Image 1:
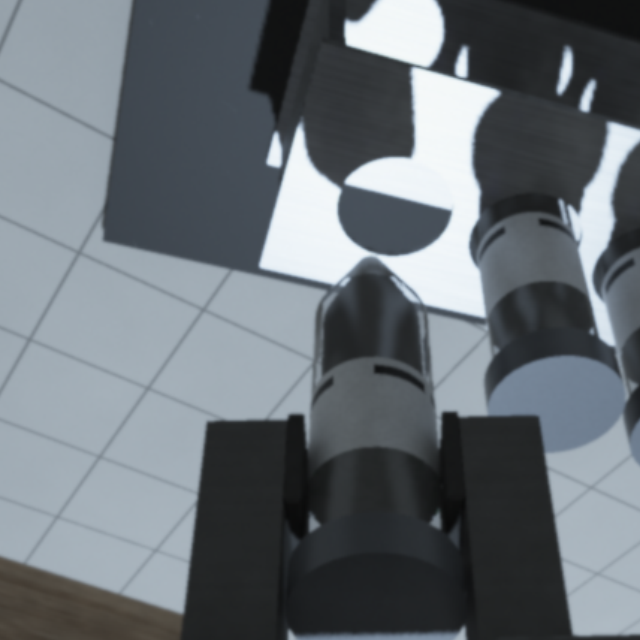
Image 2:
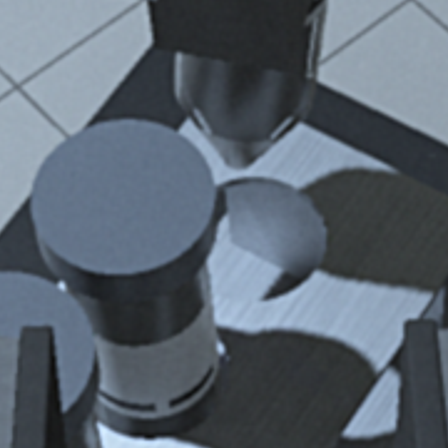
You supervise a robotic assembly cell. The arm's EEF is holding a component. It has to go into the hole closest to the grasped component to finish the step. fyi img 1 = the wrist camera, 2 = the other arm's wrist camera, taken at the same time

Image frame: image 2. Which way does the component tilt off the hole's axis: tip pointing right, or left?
Left

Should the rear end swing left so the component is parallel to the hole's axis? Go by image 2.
Yes

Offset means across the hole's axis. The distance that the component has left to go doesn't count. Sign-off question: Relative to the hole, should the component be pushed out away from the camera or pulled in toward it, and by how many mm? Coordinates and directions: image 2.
In toward the camera, 5 mm

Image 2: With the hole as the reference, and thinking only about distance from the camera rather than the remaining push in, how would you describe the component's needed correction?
Closer to the camera

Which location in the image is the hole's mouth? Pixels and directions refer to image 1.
(394, 209)

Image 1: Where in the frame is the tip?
(370, 266)

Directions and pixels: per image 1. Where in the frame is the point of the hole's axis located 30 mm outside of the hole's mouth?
(401, 321)

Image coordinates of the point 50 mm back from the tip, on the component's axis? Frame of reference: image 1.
(373, 464)

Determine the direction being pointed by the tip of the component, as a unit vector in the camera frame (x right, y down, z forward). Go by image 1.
[-0.02, -0.68, 0.73]

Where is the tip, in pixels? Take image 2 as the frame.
(238, 156)

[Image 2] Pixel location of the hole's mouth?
(252, 238)

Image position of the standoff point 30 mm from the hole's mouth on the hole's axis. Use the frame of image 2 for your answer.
(242, 109)

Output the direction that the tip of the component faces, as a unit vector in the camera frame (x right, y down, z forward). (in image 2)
[-0.06, 0.45, 0.89]

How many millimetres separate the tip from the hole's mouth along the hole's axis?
13 mm

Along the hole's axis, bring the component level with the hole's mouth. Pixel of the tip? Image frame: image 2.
(242, 207)

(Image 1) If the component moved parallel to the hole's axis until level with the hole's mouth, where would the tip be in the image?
(368, 222)

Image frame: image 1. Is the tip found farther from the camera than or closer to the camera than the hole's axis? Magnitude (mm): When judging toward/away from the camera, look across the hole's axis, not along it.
Farther, 2 mm
